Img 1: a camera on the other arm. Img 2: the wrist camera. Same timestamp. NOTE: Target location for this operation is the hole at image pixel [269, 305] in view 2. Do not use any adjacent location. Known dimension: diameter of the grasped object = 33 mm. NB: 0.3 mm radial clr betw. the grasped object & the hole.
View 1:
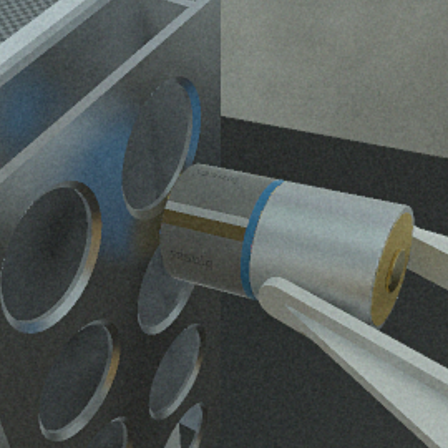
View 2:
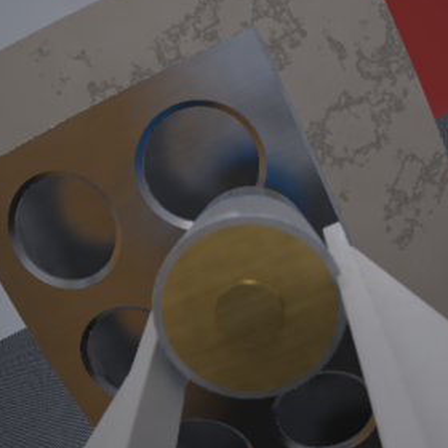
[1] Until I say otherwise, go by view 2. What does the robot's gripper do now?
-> Tilt the grasped object's rear end 8° to the far side, pivoting on its tip. Move the grasped object 4.6 mm right and 21.2 mm to the far side. Then guide it straight in.
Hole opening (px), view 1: (172, 278)
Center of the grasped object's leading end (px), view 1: (189, 222)
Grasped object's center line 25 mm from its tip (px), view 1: (267, 240)
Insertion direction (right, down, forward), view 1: [-0.85, -0.42, 0.32]
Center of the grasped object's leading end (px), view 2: (251, 244)
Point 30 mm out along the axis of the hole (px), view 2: (272, 357)
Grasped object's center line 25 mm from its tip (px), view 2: (251, 264)
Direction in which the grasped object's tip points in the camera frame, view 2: [0.00, -0.05, 1.00]
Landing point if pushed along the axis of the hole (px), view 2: (251, 239)
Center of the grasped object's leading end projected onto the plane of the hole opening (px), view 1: (176, 217)

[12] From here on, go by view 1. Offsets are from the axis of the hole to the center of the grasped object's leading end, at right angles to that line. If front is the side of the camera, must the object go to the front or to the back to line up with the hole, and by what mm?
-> To the back, 13.3 mm.

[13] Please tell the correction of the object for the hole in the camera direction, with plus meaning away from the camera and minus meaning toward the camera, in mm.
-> +13.3 mm
